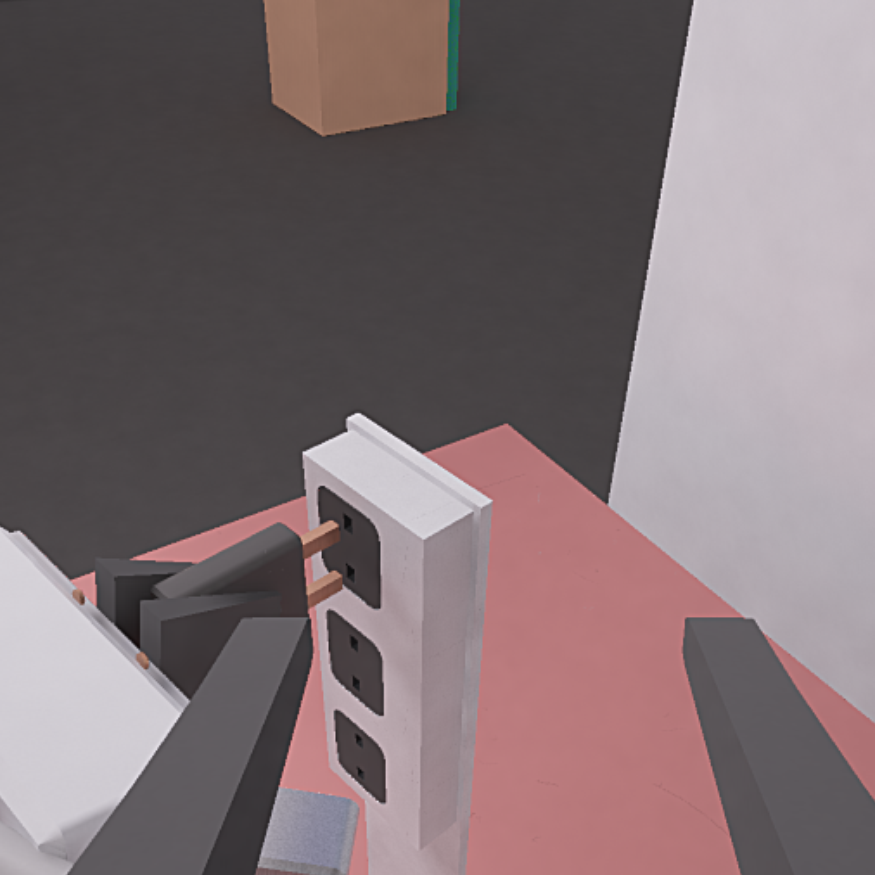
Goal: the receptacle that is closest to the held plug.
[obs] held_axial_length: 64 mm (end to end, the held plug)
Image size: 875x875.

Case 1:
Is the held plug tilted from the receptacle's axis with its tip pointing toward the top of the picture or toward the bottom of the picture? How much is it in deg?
0°
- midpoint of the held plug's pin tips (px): (338,554)
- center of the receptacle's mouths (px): (349,549)
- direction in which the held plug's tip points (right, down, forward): [0.70, -0.46, 0.55]
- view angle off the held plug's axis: 63°
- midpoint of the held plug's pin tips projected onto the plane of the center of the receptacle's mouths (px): (349,549)
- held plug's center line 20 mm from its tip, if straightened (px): (290,581)
